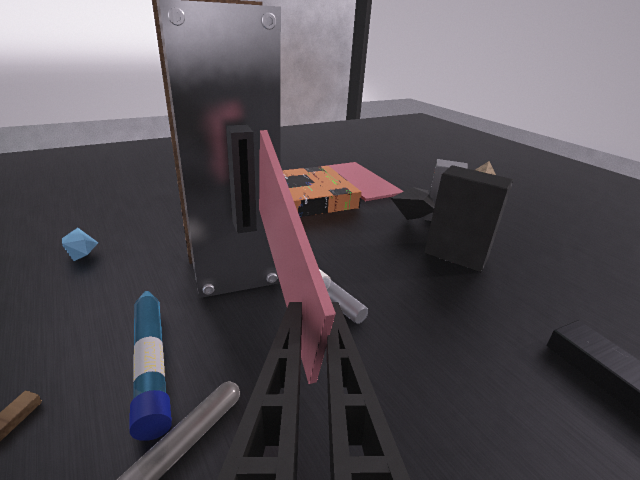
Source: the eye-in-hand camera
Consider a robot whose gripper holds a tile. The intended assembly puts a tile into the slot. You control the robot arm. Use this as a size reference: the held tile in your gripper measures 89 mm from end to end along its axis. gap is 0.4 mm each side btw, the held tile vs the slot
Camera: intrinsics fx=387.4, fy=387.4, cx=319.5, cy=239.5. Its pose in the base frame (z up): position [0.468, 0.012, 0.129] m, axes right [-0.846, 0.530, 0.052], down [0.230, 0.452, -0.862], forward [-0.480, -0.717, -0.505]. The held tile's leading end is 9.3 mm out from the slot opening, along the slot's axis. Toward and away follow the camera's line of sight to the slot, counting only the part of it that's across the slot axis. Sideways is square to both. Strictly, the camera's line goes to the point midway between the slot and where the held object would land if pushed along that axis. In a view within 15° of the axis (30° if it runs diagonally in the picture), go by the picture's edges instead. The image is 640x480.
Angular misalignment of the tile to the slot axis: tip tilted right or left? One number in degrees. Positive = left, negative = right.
-10

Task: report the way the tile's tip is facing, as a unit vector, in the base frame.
[-0.22, -0.93, 0.29]

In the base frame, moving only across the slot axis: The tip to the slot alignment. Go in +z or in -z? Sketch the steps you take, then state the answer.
Move right ≈ -9.9 mm, along [-0.87, 0.17, 0.46]
Move away from the camera ≈ 5.2 mm, along [-0.46, 0.09, -0.89]
z: -9.9 × 0.46 + 5.2 × -0.89 = -9.2 mm
So: -z

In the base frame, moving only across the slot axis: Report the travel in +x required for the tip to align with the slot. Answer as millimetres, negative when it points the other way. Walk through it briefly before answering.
Move right ≈ -9.9 mm, along [-0.87, 0.17, 0.46]
Move away from the camera ≈ 5.2 mm, along [-0.46, 0.09, -0.89]
x: -9.9 × -0.87 + 5.2 × -0.46 = 6.2 mm
So: +6.2

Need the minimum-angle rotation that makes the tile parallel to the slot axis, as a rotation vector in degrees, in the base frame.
[16, -3, 3]

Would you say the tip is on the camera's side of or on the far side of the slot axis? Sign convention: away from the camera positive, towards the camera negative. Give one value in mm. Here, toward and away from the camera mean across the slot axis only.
-5.2

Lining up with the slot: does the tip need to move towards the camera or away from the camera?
away

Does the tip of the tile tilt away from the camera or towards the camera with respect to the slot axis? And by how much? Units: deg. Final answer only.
towards, 14 degrees

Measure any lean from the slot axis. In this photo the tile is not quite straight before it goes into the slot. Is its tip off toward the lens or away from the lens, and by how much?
Toward the lens, 14°

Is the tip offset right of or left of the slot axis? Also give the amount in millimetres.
right, 9.9 mm

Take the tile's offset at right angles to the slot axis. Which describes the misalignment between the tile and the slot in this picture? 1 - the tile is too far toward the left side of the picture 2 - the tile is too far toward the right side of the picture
2

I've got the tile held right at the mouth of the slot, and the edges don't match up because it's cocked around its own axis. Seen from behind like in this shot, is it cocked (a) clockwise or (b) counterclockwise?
b

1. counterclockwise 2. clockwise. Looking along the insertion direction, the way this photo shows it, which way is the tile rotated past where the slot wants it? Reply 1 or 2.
1

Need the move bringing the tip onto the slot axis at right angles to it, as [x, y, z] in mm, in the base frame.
[6.3, -1.2, -9.2]
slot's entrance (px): (244, 185)
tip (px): (262, 172)
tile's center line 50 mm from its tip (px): (289, 257)
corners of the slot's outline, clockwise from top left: (238, 139), (246, 139), (250, 226), (243, 227)
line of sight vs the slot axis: 25 degrees
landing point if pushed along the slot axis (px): (257, 165)
